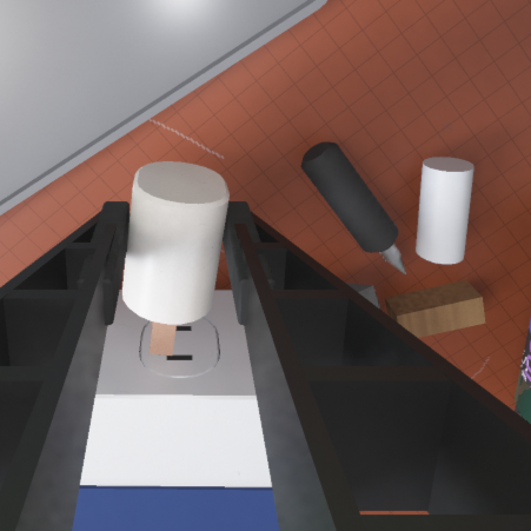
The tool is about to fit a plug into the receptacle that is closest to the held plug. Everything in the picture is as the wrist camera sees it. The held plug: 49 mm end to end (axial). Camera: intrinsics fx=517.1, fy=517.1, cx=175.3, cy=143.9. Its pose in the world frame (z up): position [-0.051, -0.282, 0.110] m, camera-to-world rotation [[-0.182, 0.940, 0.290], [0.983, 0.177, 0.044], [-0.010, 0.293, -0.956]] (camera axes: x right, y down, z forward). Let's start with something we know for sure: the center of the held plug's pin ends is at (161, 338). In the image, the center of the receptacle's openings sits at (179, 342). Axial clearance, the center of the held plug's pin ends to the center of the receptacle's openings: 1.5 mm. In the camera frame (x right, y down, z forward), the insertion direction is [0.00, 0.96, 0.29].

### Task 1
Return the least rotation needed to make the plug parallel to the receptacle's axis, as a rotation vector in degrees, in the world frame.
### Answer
[0, 0, 7]
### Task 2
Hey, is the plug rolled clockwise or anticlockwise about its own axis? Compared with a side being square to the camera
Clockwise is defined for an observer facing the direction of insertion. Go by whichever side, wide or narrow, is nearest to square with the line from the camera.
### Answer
Anticlockwise
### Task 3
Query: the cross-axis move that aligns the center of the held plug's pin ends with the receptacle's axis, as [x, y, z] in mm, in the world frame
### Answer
[-1.0, 5.2, -0.4]
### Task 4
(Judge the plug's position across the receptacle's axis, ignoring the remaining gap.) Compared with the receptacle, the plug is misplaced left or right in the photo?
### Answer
Left
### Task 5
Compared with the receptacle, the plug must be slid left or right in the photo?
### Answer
Right
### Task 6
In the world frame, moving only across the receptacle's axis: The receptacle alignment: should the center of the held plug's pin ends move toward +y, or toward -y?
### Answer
+y
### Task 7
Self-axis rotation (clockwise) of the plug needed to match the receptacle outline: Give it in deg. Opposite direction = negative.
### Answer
1
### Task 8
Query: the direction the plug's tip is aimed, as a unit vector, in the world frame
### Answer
[1.00, 0.07, 0.00]
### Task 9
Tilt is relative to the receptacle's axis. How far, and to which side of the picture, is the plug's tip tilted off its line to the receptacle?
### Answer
7° to the left
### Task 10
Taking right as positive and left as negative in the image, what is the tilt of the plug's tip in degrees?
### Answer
-7°
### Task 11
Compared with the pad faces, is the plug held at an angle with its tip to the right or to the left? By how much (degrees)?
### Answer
Left, 7 degrees
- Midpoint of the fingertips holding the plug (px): (175, 218)
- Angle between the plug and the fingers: 89 degrees
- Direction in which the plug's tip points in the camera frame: [-0.12, 0.95, 0.29]
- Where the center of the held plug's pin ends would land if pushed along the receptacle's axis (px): (161, 343)
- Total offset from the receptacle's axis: 5.3 mm
